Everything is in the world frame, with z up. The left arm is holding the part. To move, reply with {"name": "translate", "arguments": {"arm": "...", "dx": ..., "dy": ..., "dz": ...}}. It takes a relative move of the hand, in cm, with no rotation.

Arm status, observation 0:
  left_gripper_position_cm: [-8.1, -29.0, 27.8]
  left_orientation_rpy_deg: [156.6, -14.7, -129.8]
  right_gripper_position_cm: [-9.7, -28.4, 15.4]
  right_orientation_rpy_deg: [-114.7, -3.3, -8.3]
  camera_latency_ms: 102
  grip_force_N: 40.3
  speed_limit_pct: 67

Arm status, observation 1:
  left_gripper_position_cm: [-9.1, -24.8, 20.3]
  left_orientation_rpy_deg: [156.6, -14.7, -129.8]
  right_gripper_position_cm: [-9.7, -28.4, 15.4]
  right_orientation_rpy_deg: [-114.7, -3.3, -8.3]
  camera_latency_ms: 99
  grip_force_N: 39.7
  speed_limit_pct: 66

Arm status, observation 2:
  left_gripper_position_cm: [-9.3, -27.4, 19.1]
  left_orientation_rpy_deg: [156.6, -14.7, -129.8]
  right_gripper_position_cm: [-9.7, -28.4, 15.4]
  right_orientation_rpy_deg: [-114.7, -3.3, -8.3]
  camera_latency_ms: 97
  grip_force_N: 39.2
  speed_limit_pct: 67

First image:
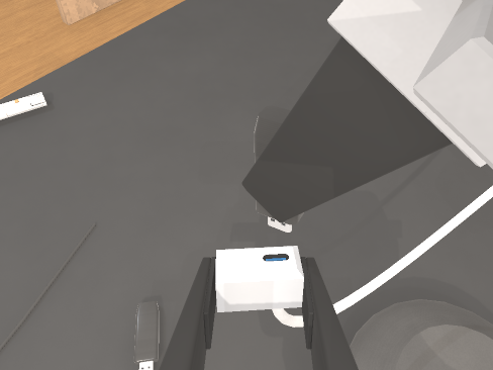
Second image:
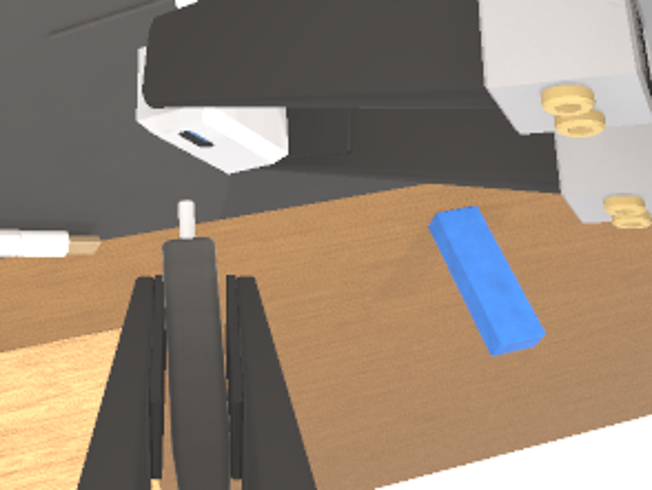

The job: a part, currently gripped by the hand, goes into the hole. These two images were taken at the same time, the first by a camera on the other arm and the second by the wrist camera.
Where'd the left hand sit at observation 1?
[-9.1, -24.8, 20.3]
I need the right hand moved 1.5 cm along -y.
{"name": "translate", "arguments": {"arm": "right", "dx": 0.0, "dy": -1.5, "dz": 0.0}}
